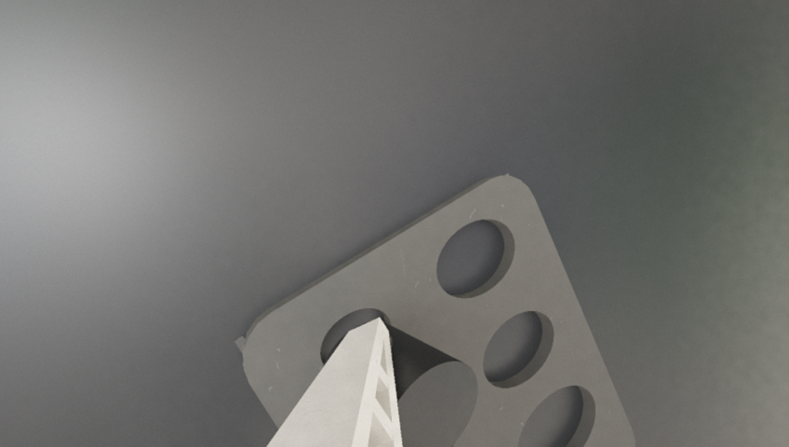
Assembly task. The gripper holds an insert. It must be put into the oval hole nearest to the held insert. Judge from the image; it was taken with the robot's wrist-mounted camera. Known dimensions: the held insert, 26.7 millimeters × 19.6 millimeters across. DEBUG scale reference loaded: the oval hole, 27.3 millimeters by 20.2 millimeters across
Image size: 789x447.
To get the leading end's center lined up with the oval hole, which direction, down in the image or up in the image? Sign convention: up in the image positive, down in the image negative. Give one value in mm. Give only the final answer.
-0.6
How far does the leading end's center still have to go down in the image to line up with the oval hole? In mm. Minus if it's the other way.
+0.6
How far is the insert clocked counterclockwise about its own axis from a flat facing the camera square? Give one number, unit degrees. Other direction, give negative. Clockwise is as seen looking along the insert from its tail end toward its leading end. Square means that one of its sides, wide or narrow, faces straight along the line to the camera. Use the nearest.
-16
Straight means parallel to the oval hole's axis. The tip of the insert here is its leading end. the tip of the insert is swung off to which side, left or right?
left
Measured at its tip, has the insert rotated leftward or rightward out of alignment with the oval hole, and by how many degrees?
Leftward, 8°
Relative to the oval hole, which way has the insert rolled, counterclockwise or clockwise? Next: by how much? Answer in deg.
Counterclockwise, 4°
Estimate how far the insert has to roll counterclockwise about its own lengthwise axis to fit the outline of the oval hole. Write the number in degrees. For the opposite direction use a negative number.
-4
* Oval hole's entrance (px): (357, 340)
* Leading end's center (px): (361, 359)
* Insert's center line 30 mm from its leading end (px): (415, 400)
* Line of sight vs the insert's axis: 32°
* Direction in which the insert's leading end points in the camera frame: [-0.49, -0.03, 0.87]
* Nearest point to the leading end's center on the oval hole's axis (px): (375, 359)
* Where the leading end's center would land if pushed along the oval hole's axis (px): (344, 340)
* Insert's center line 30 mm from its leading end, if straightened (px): (400, 402)
